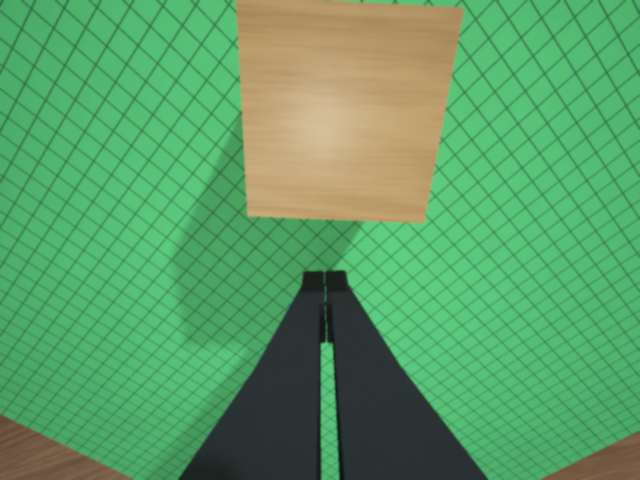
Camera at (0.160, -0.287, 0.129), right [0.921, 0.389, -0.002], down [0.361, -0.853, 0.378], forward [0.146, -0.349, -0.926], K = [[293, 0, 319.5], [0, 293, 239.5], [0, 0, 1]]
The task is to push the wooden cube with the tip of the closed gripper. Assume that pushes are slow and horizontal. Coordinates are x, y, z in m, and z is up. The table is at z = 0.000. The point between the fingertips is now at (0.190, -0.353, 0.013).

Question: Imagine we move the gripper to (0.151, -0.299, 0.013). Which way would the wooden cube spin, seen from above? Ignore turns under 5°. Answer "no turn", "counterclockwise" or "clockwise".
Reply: clockwise
